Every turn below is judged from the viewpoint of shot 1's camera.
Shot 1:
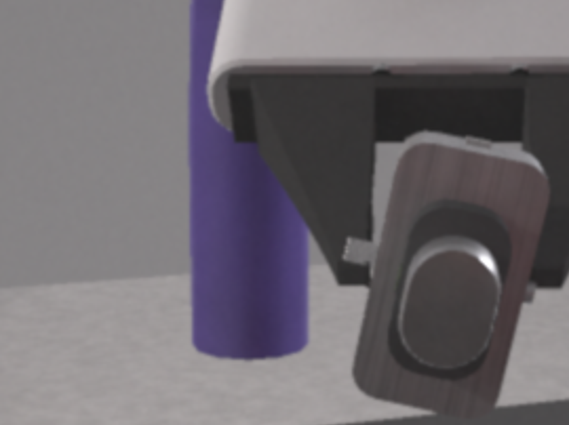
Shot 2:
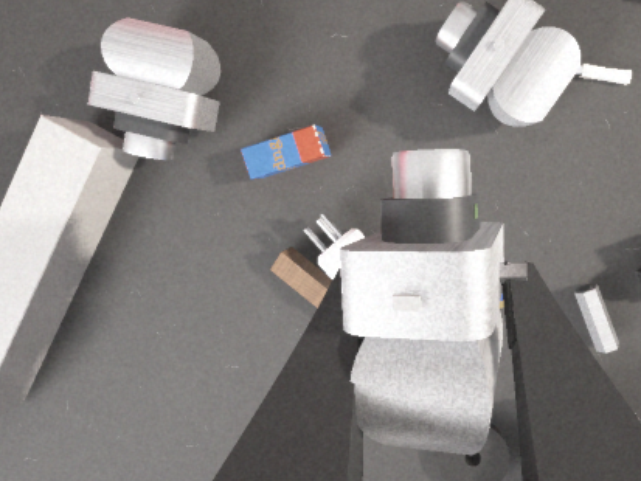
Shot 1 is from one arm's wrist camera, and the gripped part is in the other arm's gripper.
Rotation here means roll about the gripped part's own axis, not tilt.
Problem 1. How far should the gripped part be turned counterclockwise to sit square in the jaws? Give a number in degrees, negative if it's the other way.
12
